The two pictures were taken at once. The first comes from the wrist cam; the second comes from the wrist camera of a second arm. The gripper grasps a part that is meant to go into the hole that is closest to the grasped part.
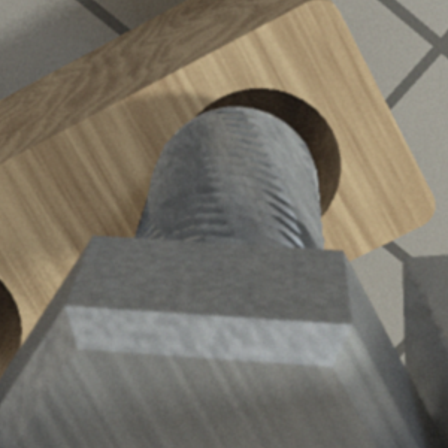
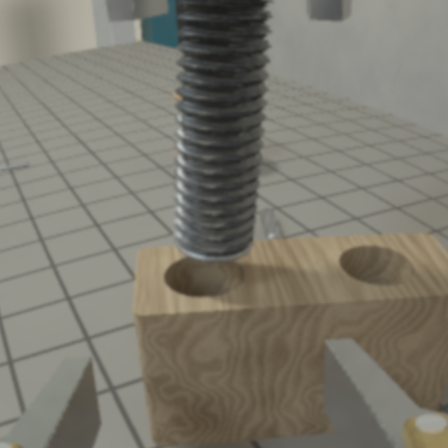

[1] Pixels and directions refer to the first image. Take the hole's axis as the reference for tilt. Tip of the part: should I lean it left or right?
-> Left.
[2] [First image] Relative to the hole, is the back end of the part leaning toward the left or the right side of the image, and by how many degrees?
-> Toward the left side, 5 degrees
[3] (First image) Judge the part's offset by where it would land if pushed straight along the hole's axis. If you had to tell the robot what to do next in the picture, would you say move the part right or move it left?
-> I'd say move it right.
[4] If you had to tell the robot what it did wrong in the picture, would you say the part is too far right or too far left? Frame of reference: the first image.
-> I'd say it's too far left.
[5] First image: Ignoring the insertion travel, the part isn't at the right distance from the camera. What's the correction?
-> Move it farther from the camera.
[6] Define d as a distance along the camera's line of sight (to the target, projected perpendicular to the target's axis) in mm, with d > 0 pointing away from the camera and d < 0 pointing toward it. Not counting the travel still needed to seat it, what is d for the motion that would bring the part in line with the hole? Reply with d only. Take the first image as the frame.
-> 2
